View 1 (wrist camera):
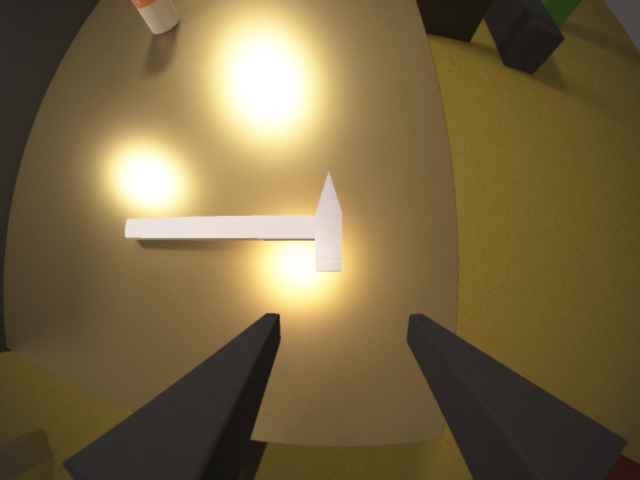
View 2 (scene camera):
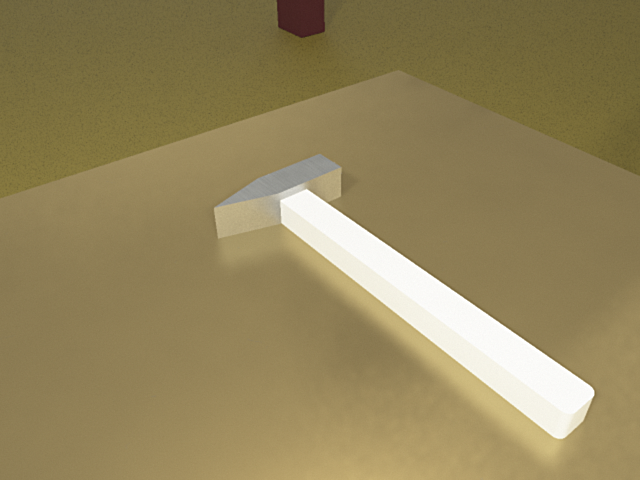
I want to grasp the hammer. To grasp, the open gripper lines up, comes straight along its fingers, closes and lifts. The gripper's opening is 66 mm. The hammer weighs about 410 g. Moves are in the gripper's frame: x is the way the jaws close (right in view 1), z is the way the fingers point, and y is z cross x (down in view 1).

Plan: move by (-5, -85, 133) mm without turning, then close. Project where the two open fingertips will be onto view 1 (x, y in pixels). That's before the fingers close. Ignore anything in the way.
(297, 178) and (367, 179)

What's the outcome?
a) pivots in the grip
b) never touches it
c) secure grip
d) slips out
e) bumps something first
b
